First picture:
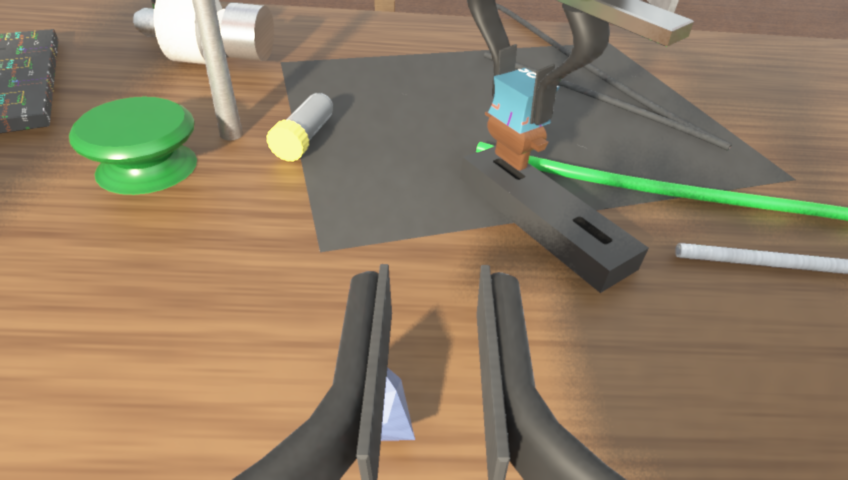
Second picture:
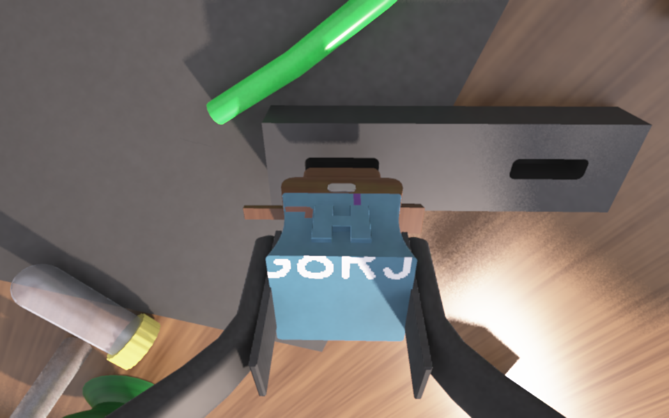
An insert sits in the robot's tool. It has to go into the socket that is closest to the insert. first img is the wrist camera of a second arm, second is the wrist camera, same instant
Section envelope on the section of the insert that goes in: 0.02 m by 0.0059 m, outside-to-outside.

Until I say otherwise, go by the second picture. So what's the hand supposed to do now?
It's lined up and straight, so guide it straight in.
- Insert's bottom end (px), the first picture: (510, 160)
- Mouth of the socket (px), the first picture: (508, 168)
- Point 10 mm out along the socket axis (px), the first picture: (512, 152)
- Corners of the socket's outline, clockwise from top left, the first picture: (491, 161), (500, 157), (526, 176), (517, 180)
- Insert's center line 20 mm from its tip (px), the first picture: (517, 126)
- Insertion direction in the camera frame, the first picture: [-0.06, 0.75, 0.66]
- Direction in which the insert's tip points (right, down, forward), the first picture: [-0.06, 0.75, 0.66]
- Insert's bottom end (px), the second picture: (341, 177)
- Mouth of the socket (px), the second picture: (341, 167)
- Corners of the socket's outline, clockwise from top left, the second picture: (304, 157), (379, 157), (378, 178), (305, 177)
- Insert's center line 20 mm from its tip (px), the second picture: (341, 221)
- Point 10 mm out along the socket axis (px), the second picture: (341, 186)
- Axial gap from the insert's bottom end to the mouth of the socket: 5.3 mm
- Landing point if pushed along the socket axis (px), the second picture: (341, 167)
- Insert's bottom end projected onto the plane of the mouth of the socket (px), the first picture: (508, 168)
